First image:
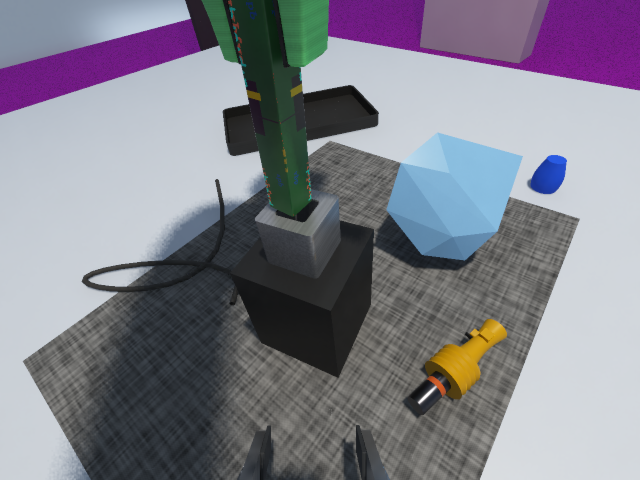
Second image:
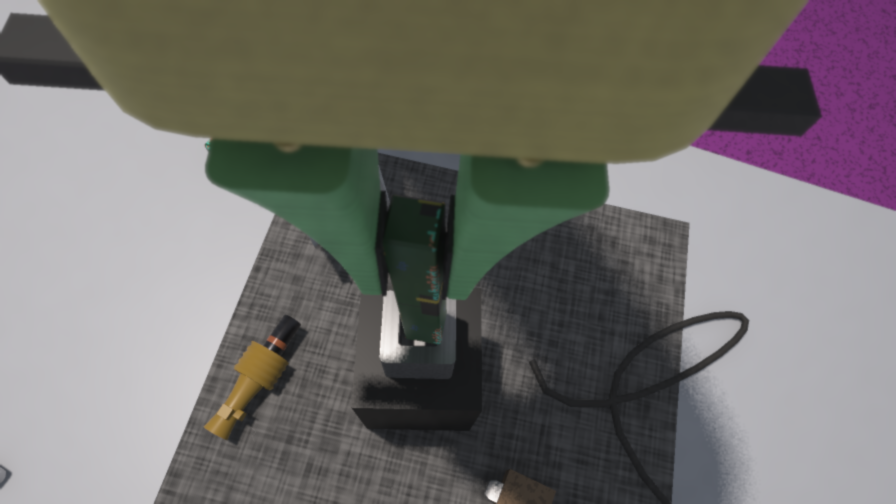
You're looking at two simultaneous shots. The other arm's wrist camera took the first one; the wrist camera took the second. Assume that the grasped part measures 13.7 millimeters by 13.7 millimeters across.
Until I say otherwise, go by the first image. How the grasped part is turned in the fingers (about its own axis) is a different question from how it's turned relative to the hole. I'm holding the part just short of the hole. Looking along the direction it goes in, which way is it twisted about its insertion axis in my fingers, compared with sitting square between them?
Clockwise
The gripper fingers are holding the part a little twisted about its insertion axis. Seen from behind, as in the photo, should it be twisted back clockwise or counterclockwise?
Counterclockwise
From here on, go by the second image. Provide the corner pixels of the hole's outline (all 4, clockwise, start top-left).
[400, 307], [438, 308], [437, 345], [398, 344]
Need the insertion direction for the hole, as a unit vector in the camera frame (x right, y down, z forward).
[-0.04, 0.41, 0.91]
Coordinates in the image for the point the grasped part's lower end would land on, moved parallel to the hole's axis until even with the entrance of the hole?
[426, 326]
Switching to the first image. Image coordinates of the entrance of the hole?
[297, 207]
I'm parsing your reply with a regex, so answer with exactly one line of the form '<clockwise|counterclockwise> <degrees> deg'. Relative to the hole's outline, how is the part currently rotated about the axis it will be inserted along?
clockwise 9 deg
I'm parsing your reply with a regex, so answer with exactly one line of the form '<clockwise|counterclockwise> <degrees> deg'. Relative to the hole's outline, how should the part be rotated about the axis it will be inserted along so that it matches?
counterclockwise 9 deg
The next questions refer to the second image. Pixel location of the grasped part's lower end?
[426, 325]
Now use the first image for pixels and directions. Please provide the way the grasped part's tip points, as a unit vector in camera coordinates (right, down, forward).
[0.05, 0.69, 0.72]
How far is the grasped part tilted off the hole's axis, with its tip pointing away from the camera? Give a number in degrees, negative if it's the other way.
1
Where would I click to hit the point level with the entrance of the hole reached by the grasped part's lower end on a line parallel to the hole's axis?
[291, 206]
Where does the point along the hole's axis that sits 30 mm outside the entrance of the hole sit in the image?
[286, 146]
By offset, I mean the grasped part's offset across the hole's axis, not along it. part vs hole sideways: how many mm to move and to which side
2 mm, right
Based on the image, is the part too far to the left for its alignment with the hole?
Yes
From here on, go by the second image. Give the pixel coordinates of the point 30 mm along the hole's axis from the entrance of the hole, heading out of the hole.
[418, 300]
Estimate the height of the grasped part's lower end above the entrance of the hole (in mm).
1
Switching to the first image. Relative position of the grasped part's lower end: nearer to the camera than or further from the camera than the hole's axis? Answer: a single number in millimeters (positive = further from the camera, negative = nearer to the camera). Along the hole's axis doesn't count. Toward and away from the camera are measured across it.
2
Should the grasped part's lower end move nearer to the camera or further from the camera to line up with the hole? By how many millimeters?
2 mm nearer
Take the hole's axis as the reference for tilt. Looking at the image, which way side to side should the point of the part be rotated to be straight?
Right
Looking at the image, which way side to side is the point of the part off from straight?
Left
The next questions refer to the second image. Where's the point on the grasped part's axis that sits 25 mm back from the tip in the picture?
[423, 304]
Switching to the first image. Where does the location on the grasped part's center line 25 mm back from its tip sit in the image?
[284, 155]
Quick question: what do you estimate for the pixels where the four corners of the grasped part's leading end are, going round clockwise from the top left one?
[272, 207], [289, 192], [310, 201], [293, 216]
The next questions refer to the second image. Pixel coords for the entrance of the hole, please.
[418, 326]
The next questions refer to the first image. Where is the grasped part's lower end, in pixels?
[291, 204]
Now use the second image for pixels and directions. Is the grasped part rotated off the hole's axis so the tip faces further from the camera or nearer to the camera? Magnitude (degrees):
0 degrees
